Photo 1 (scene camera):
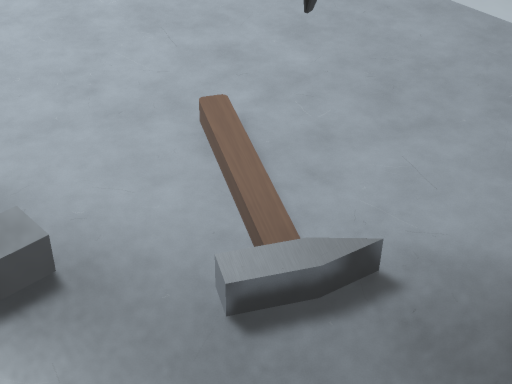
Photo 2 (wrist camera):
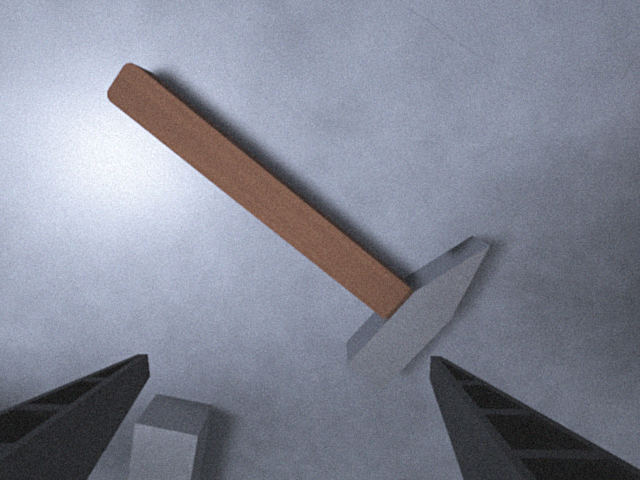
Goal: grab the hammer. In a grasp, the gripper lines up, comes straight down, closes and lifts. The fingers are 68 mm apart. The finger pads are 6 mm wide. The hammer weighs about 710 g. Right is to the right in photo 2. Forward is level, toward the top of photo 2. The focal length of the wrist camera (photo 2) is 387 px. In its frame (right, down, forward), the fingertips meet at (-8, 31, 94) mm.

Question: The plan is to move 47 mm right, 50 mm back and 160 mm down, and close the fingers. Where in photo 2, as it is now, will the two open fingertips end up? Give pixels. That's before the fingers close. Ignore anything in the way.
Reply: (333, 307) and (435, 307)

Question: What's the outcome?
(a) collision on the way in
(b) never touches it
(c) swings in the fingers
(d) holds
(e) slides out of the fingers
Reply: a
